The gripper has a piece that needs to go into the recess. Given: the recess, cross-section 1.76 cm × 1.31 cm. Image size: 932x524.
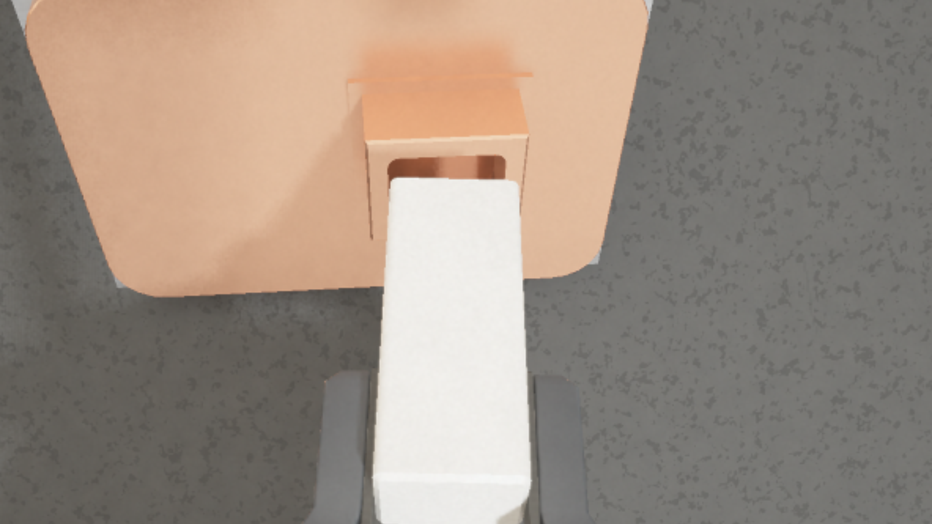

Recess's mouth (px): [446, 191]
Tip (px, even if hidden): [453, 208]
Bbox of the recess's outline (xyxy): [387, 154, 507, 226]
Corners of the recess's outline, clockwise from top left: [387, 159], [507, 154], [501, 221], [389, 226]
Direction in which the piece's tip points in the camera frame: [0.01, -0.84, 0.54]
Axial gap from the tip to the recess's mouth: 15 mm
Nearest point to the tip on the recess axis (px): [456, 262]
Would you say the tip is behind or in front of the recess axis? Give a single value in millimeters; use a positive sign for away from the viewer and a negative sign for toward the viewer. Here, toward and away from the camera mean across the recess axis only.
-10
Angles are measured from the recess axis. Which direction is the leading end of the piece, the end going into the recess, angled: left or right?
right
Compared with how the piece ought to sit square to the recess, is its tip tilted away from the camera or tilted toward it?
Toward it
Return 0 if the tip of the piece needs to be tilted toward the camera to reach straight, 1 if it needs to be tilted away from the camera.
1
